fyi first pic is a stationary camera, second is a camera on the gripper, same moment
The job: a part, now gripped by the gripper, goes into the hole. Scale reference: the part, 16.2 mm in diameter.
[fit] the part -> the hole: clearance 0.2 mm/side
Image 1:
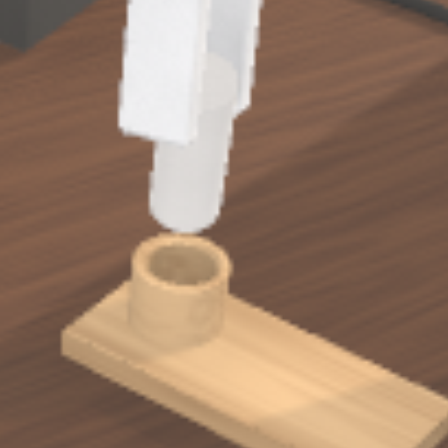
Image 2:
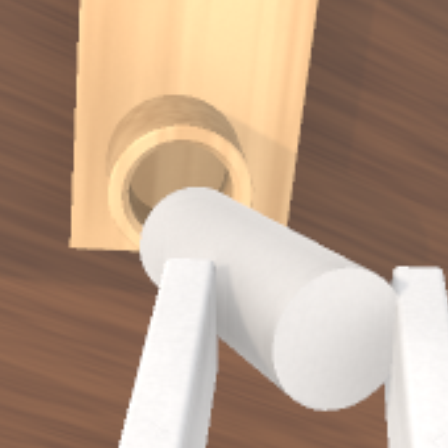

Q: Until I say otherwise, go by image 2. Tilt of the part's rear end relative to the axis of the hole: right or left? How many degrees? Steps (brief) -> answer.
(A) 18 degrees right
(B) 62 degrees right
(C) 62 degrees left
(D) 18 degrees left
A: Tip at [193, 242]
30 mm back along its center line: [285, 303]
If it were straight, that would be at [215, 346]
The difference has a component of 77.4 px right
At about 8.47 px/mm, that's 77.4 / 8.47 = 9.1 mm
Its rear end leans asin(9.1 / 30) = 18° that way, so its tip points left
So: A

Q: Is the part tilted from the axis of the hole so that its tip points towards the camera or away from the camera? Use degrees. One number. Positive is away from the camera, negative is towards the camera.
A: 6

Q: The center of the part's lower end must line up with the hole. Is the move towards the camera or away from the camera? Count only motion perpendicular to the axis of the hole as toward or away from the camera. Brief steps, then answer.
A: Image 2: tip at [193, 242], hole at [181, 196]
Image 1: tip at [184, 203], hole at [181, 261]
Let g be the gap along the axis, d the offset away from image 2's camera, and s the offset to the right in image 2
s ≈ 0.4 mm
In image 2 it looks 6.7 mm out along the axis: 0.38 g + 0.93 d = 6.7
In image 1 it looks 13.1 mm out along the axis: 0.81 g + 0.16 d - 0.56 s = 13.1
Solving: g = 16.3 mm, d = 0.5 mm
So: Towards
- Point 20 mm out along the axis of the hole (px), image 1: [189, 189]
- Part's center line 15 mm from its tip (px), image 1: [190, 163]
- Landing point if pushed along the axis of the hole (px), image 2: [185, 199]
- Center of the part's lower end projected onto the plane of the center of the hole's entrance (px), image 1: [178, 261]
